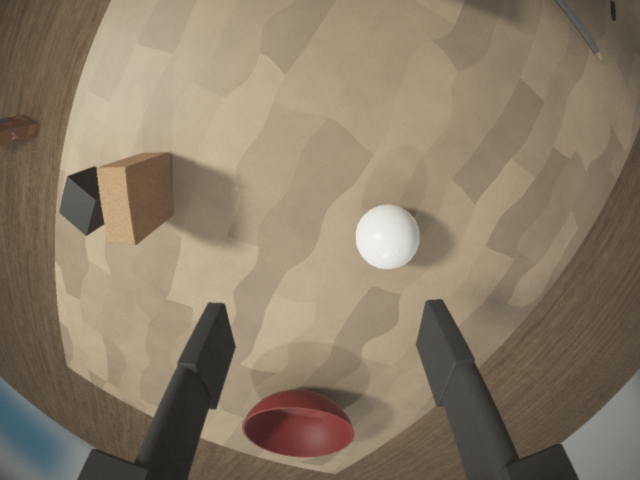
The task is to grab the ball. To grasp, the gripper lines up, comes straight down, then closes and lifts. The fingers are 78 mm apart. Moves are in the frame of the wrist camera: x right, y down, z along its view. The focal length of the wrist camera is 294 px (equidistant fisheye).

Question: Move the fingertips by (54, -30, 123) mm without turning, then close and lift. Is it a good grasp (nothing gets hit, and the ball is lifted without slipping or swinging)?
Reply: Yes.
